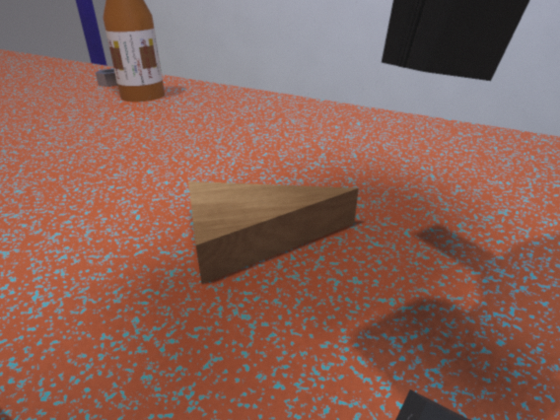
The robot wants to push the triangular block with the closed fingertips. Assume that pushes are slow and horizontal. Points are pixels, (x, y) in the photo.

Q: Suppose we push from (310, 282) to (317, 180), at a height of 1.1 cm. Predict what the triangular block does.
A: It slides, and turns counterclockwise by about 40° (seen from above).
